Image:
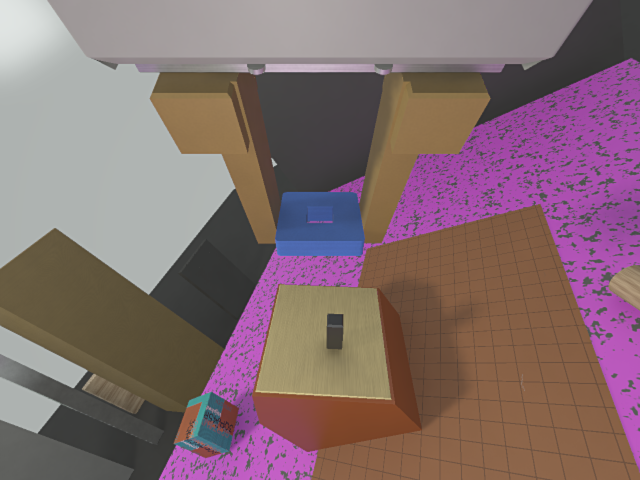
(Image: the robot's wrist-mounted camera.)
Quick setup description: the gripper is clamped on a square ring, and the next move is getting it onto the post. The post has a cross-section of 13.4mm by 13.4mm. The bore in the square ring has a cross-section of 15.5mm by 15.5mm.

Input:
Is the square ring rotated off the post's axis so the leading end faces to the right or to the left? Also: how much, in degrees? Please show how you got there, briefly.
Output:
Leading end at (319, 229)
10 mm back along its center line: (319, 215)
If it were straight, that would be at (319, 215)
The difference has a component of 0.1 px to the right
At about 1.69 px/mm, that's 0.1 / 1.69 = 0.1 mm
Its tail end leans asin(0.1 / 10) = 1° that way, so its leading end points to the left
Answer: left, 1°

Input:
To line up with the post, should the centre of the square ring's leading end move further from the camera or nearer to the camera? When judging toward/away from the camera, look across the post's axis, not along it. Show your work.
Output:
Leading end at (319, 229), post at (335, 319)
Gap along the axis ≈ 89.9 mm
Pushed straight on, it lands at (320, 322)
Its miss has a component of 3.2 px nearer to the camera
Scale that way ≈ 1.02 px/mm
Offset = 3.2 / 1.02 = 3.1 mm
Answer: further

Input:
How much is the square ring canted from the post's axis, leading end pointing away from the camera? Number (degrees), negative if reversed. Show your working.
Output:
Leading end at (319, 229)
10 mm back along its center line: (319, 215)
If it were straight, that would be at (319, 215)
The difference has a component of 0.7 px nearer to the camera
At about 0.9 px/mm, that's 0.7 / 0.9 = 0.8 mm
Its tail end leans asin(0.8 / 10) = 5° that way, so its leading end points further from the camera
Answer: 5

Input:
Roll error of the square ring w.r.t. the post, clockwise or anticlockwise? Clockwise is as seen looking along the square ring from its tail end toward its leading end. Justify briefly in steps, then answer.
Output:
Across its leading end, its midline runs from (280, 229) to (359, 229)
Matched to the post, that would run from (281, 227) to (359, 230)
So it's rolled about 3° anticlockwise
Answer: anticlockwise

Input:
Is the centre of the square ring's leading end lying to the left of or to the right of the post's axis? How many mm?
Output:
left, 12.0 mm

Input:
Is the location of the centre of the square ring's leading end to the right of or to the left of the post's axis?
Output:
left
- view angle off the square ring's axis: 51°
